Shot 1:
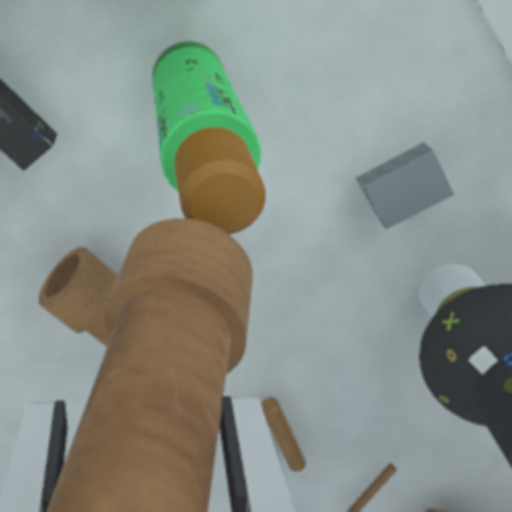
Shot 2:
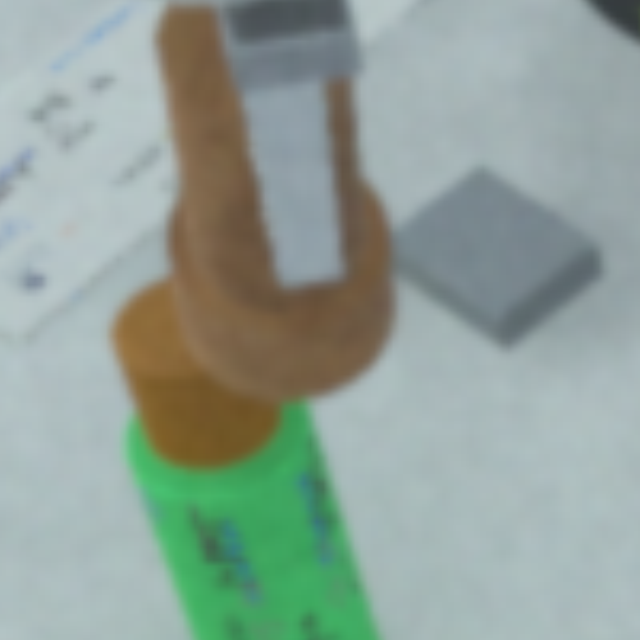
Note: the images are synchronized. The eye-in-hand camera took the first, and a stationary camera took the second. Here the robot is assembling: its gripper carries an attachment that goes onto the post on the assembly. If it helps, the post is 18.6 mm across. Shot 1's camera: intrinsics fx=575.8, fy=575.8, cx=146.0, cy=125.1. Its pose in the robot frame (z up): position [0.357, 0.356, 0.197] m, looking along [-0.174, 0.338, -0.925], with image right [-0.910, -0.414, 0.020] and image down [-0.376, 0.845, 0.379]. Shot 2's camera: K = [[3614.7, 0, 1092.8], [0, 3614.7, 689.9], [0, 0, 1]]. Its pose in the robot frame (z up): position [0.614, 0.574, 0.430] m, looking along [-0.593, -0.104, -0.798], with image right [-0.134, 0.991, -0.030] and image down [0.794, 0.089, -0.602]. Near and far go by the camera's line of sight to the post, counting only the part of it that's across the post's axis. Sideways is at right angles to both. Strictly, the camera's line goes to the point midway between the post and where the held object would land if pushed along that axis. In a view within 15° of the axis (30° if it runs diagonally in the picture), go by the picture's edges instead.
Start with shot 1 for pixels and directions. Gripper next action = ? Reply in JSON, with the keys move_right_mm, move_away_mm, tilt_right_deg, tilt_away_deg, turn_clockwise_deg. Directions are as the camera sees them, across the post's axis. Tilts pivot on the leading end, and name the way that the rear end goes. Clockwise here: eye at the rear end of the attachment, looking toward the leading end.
{"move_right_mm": 10.2, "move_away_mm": -12.0, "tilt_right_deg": 15, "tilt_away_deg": -2, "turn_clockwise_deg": 0}
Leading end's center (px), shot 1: (189, 269)
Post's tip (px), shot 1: (224, 203)
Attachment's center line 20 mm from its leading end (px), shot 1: (171, 341)
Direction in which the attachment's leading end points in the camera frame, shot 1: [0.23, -0.46, 0.86]
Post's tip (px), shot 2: (178, 314)
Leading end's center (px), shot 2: (288, 310)
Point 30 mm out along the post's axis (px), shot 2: (121, 146)
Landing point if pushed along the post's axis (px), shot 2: (294, 329)
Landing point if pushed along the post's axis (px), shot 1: (187, 259)
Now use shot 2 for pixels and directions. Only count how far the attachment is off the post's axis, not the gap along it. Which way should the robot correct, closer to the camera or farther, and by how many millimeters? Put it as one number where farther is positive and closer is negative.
+8.4 mm
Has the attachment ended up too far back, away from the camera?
No
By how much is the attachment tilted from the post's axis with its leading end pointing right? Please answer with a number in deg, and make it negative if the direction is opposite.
-4
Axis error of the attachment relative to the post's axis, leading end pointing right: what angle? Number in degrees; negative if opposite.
-4
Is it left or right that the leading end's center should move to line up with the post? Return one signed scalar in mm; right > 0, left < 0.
-13.3
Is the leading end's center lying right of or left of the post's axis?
Right
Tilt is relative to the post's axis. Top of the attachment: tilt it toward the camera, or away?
Away
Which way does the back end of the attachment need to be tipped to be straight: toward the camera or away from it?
The back end needs to be tipped away from the camera.
